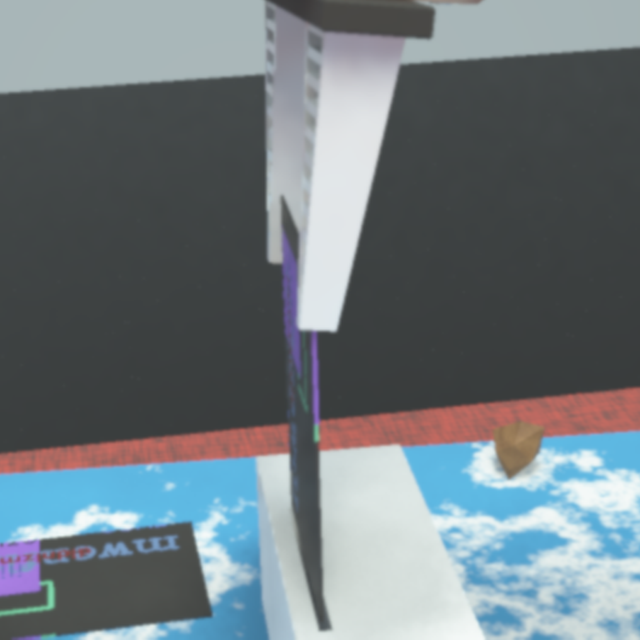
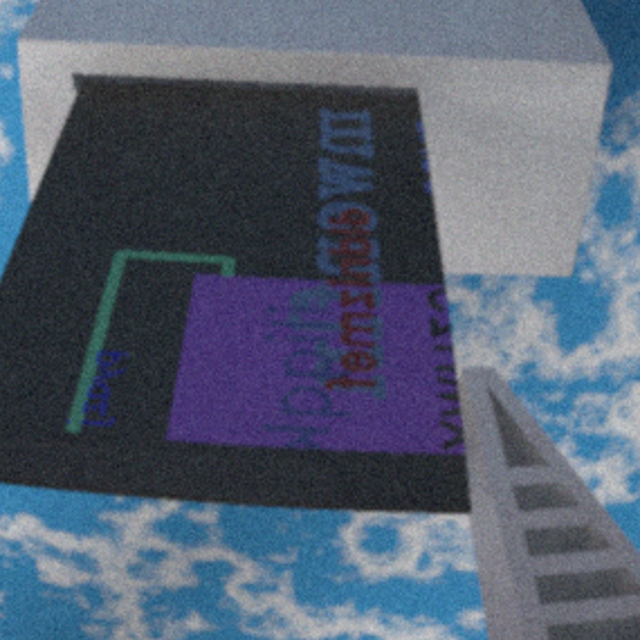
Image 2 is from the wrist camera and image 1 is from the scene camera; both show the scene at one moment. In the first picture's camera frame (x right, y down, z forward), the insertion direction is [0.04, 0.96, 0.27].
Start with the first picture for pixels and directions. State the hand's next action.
It's lined up and straight, so push it straight in.
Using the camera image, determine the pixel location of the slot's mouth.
(308, 564)
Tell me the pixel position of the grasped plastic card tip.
(306, 559)
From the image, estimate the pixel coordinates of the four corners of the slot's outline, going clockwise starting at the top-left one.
(288, 508), (300, 507), (332, 630), (318, 631)
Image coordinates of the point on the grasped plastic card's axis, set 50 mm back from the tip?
(300, 372)
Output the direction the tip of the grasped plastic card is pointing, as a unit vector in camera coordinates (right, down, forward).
[0.04, 0.96, 0.27]
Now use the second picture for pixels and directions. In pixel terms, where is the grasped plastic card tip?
(249, 90)
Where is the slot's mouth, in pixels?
(245, 89)
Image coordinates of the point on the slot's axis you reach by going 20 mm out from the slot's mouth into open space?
(236, 153)
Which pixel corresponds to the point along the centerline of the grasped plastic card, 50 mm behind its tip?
(223, 280)
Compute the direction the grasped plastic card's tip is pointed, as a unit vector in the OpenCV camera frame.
[0.10, -0.44, 0.89]
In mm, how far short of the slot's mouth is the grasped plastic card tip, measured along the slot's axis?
1.1 mm
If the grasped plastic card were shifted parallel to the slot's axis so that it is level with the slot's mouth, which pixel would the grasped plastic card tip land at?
(249, 87)
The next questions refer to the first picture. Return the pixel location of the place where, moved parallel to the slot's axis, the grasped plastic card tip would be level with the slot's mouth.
(306, 563)
